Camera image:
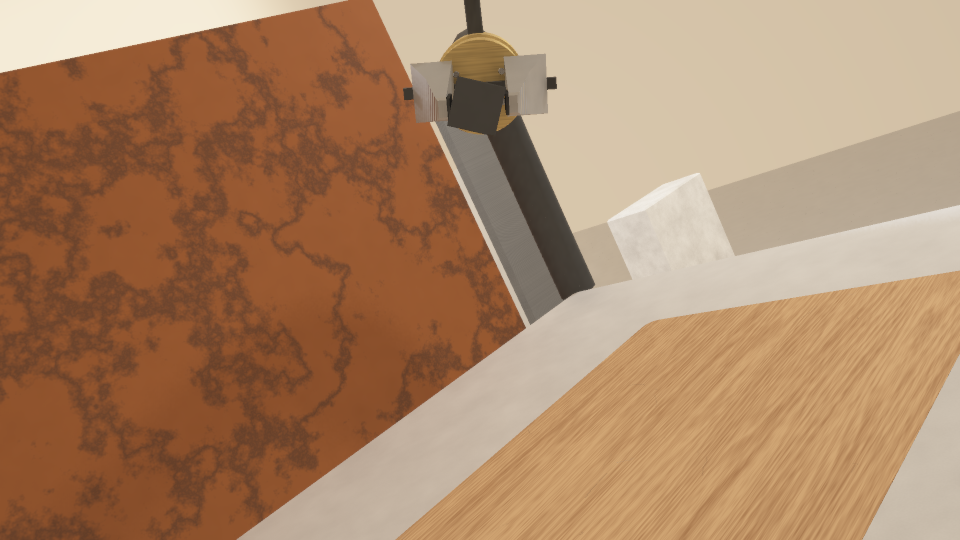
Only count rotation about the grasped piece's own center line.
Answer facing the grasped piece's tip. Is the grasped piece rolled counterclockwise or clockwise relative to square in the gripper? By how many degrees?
17° clockwise

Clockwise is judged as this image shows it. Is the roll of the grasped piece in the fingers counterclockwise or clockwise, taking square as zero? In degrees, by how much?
17° clockwise
